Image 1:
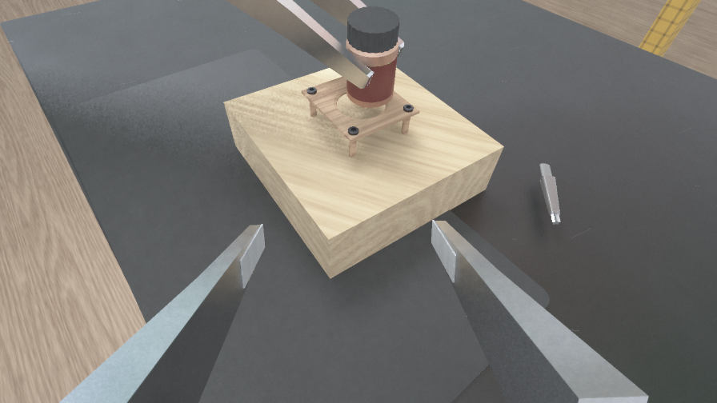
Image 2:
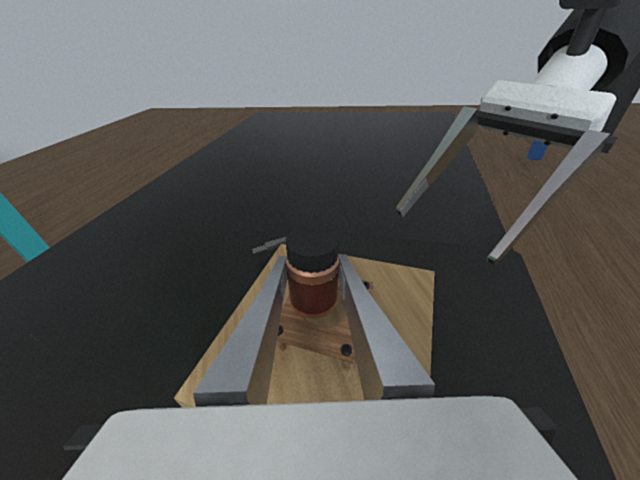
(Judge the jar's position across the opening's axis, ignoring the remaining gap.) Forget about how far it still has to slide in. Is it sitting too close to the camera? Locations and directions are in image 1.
No

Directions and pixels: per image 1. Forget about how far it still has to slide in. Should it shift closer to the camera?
Yes

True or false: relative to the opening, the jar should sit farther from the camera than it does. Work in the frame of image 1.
False

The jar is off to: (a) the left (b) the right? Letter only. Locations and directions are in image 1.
b

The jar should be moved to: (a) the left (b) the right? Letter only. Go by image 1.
a

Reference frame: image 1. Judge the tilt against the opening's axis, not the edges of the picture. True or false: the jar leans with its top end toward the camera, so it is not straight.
True

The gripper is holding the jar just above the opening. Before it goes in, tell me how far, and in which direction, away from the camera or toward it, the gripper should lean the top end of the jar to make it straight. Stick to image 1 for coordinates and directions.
4 degrees, away from the camera

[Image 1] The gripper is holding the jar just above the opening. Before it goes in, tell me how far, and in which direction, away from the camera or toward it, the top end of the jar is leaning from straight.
4 degrees, toward the camera
